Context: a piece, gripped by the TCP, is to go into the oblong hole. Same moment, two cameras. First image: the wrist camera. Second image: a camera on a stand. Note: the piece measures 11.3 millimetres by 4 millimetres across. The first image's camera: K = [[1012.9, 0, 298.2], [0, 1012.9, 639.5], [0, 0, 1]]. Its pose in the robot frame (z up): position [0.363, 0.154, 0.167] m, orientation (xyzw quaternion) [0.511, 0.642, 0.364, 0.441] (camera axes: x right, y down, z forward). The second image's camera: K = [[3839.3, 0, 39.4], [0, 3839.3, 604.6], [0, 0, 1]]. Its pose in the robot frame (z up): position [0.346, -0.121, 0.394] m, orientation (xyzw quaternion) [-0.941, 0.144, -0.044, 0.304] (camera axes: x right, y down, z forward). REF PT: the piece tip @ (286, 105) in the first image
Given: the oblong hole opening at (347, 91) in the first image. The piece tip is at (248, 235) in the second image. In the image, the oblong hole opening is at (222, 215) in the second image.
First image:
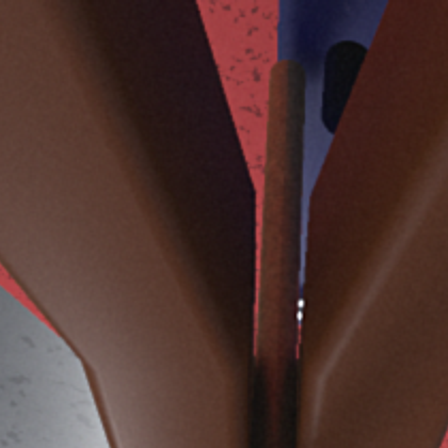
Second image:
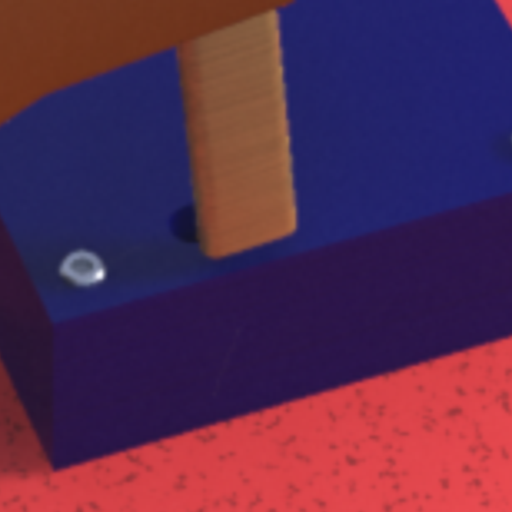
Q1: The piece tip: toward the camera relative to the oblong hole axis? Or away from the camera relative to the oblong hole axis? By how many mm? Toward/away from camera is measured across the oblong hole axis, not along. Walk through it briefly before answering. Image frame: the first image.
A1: The first image: tip at (286, 105), oblong hole at (347, 91)
The second image: tip at (248, 235), oblong hole at (222, 215)
Let g be the gap along the axis, d the offset away from the first image's camera, and s the offset to the right in the first image
s ≈ -6.2 mm
In the first image it looks 3.0 mm out along the axis: 0.66 g + 0.75 d + 0.03 s = 3.0
In the second image it looks 2.9 mm across the axis (right is positive): 0.96 d - 0.26 s = 2.9
Solving: g = 3.3 mm, d = 1.3 mm
=> away, 1.3 mm

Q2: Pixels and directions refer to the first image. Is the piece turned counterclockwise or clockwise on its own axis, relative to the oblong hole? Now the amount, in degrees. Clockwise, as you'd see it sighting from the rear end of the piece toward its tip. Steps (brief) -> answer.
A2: Across its tip, its midline runs from (268, 104) to (304, 106)
Matched to the oblong hole, that would run from (268, 104) to (304, 106)
So it's rolled about 0°
=> 0°

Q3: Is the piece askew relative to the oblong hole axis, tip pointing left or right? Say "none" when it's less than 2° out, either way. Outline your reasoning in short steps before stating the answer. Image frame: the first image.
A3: Tip at (286, 105)
30 mm back along its center line: (278, 315)
If it were straight, that would be at (228, 321)
The difference has a component of 46.6 px right
At about 9.92 px/mm, that's 46.6 / 9.92 = 4.7 mm
Its rear end leans asin(4.7 / 30) = 9° that way, so its tip points left
=> left

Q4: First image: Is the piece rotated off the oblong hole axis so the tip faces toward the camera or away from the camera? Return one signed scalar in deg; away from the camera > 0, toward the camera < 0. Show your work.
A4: If it were straight, the piece would be seen about 43° from end-on
It's seen about 39° from end-on
Its rear end leans 43 - 39 = 4° toward the camera, so its tip points away from the camera
=> 4

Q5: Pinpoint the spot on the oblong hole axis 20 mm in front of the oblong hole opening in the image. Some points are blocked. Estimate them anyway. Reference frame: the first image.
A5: (313, 229)

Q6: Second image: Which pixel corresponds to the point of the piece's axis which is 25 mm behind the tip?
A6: (229, 57)

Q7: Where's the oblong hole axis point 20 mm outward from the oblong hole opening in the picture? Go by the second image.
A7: (229, 92)

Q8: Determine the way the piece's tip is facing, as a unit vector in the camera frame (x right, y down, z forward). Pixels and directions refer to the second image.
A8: [0.12, 0.69, 0.72]

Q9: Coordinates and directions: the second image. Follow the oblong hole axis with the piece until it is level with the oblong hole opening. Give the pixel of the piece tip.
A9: (246, 254)

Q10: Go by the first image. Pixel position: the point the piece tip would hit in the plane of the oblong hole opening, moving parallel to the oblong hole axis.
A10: (292, 84)

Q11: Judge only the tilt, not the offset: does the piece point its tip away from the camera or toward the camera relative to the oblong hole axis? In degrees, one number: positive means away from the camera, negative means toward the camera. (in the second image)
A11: -7
